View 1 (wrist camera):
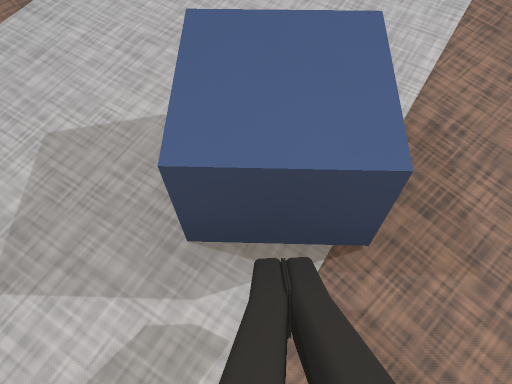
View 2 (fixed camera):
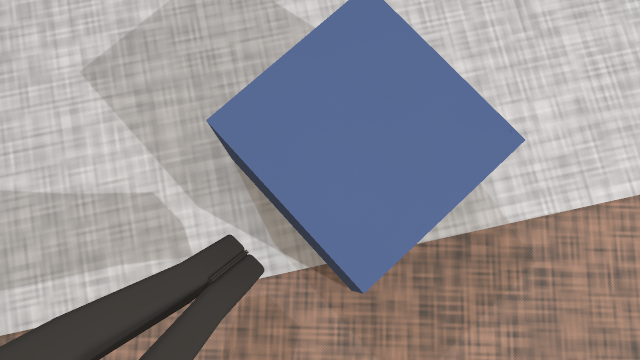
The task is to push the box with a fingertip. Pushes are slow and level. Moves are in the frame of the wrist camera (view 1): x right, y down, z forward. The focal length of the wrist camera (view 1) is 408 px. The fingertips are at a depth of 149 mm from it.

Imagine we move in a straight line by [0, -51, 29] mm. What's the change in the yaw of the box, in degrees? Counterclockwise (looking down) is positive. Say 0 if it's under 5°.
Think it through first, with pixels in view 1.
The push goes from [283, 280] to [278, 149].
In view 1, it goes mostly up.
The center of mass is at [280, 131].
The push's line passes through the center of mass.
Pushing up, through the center of mass, slides it with almost no turn.
Answer: 0

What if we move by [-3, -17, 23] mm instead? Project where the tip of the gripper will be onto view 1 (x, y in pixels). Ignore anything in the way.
[271, 227]

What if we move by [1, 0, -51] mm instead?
[302, 325]
